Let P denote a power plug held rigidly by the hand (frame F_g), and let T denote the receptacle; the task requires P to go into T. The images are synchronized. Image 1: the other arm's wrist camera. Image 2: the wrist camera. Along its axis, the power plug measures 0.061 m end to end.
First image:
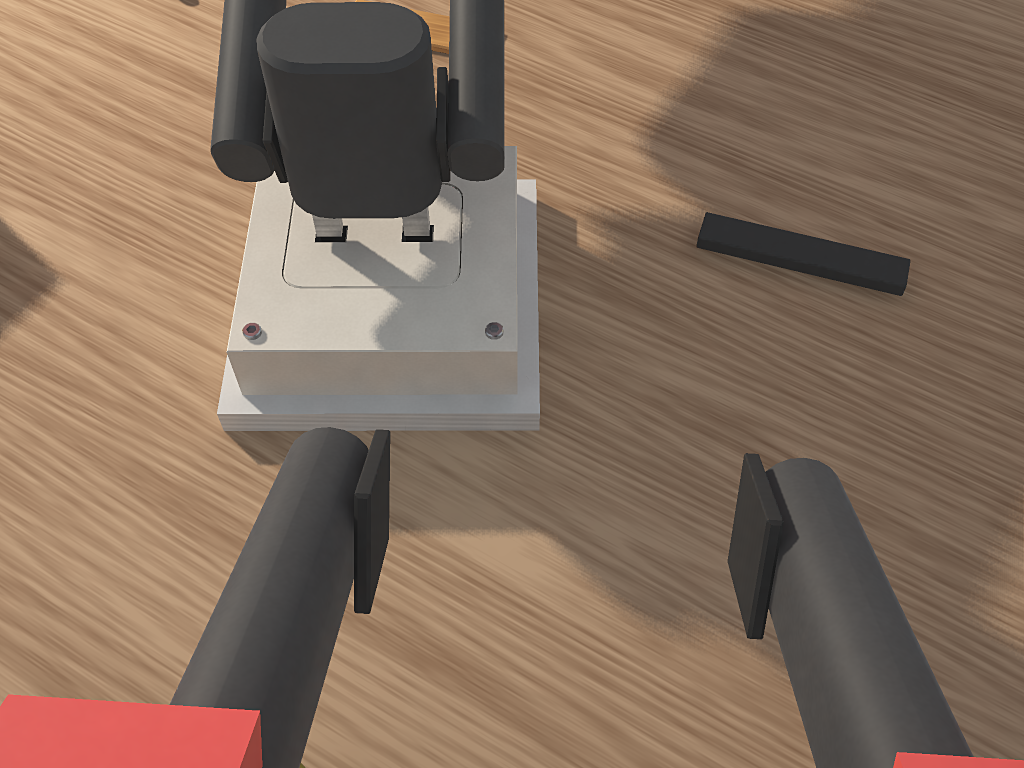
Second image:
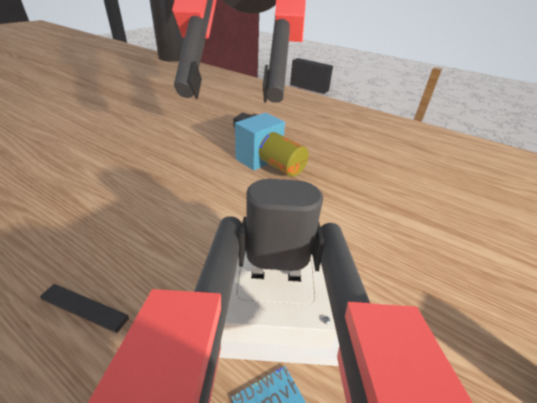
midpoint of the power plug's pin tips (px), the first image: (373, 231)
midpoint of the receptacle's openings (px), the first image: (374, 233)
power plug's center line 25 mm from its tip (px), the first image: (362, 159)
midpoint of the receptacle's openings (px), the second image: (276, 276)
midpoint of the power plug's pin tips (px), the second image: (276, 272)
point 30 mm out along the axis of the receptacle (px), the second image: (279, 241)
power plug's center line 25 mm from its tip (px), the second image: (279, 243)
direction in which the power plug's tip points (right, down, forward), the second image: [-0.05, 0.77, 0.64]
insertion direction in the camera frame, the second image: [-0.05, 0.78, 0.63]
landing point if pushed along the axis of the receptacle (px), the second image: (276, 274)
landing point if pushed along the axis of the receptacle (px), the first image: (374, 237)
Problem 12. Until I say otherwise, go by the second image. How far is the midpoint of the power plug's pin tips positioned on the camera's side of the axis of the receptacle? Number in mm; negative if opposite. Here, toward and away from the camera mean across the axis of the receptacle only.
-1
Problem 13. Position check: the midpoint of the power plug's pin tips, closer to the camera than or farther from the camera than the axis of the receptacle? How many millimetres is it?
1 mm farther
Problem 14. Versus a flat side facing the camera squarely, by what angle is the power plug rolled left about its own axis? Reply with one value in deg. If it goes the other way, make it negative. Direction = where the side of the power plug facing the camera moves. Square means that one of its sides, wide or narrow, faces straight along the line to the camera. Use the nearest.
-4
